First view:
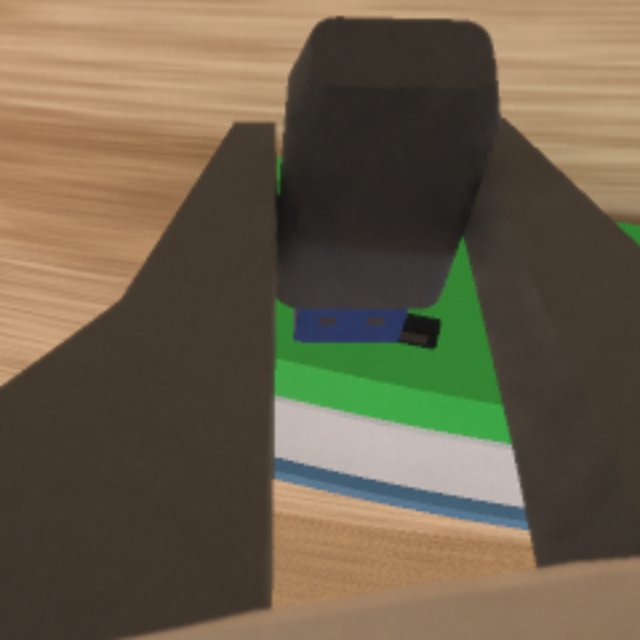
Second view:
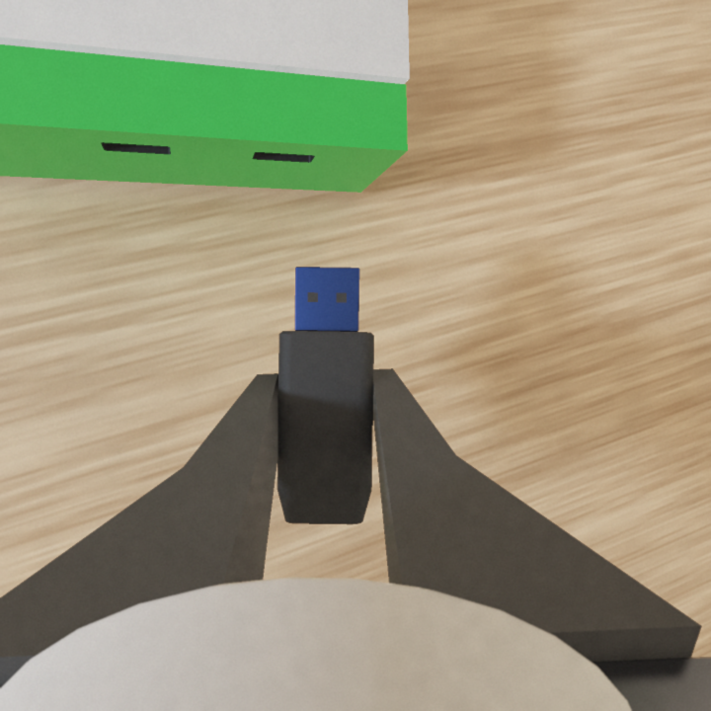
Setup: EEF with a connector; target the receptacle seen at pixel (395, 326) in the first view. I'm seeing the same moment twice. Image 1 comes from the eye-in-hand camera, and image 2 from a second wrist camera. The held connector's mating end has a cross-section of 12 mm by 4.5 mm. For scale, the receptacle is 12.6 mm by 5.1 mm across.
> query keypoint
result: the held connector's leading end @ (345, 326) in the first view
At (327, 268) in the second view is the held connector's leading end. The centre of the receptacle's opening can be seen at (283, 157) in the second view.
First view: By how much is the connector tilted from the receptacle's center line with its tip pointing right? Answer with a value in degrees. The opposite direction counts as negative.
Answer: -2
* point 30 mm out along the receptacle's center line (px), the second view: (287, 300)
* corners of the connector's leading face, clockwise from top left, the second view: (295, 266), (359, 267), (359, 270), (297, 269)
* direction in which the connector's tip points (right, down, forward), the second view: [0.02, -1.00, -0.02]
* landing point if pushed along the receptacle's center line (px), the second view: (324, 135)
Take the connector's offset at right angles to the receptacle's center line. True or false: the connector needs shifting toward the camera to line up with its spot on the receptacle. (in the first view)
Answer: False
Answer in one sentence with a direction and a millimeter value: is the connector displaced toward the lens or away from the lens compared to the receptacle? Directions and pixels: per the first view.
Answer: It is displaced 14.2 mm toward the lens.
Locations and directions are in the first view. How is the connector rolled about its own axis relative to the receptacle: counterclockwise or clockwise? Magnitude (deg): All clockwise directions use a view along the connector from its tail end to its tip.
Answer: 15° counterclockwise
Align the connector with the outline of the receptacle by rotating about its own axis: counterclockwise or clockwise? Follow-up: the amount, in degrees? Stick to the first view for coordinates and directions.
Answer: 15° clockwise
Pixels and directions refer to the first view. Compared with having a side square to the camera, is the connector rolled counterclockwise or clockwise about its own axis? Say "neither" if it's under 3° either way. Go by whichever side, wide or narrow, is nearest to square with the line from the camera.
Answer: counterclockwise
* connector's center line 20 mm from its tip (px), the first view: (365, 236)
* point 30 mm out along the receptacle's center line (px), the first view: (420, 211)
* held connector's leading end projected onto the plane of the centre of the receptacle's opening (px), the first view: (333, 408)
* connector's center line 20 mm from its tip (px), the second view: (326, 373)
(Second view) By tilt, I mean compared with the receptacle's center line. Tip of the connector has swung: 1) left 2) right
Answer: 2
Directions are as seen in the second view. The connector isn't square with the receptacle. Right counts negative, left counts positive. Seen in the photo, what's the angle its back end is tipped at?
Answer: 2°
